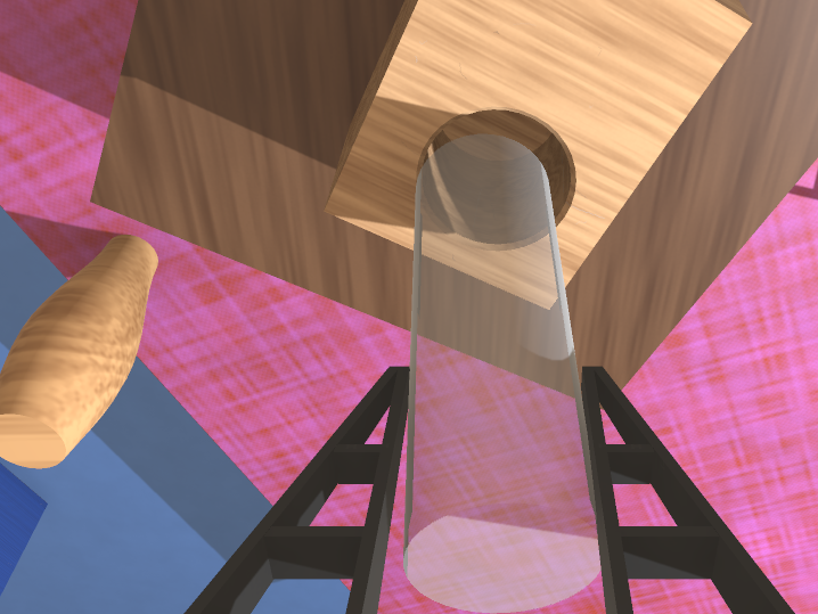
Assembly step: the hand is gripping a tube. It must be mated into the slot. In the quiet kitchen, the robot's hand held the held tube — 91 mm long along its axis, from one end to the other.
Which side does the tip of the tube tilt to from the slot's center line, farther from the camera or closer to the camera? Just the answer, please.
closer

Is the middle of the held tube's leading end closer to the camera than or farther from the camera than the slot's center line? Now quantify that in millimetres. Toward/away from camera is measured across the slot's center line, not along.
farther, 0.3 mm

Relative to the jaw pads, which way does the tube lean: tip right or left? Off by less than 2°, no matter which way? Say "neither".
left

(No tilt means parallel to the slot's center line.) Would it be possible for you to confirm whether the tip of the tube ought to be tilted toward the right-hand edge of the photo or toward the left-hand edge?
It ought to be tilted toward the right-hand edge.

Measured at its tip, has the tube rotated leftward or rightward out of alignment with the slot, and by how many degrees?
Leftward, 3.4°
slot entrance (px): [496, 183]
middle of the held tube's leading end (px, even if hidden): [482, 191]
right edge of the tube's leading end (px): [542, 191]
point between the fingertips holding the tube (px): [496, 377]
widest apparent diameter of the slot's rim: 149 px
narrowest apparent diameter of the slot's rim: 134 px
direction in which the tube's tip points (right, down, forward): [-0.05, -0.73, 0.69]
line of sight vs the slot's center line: 28.8°
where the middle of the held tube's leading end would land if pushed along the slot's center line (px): [482, 184]
